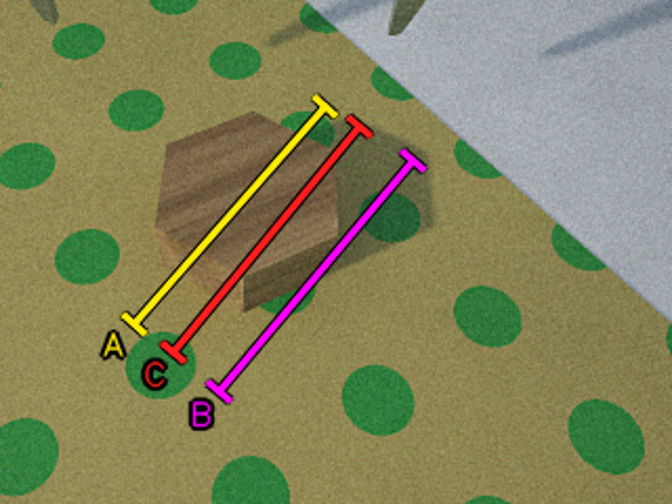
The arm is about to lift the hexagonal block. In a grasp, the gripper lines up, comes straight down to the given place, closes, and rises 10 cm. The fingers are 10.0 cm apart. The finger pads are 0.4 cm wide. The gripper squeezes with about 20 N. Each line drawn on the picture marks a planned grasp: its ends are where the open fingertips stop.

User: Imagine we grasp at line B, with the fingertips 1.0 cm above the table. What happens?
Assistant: A finger catches its edge, and pushes it aside.
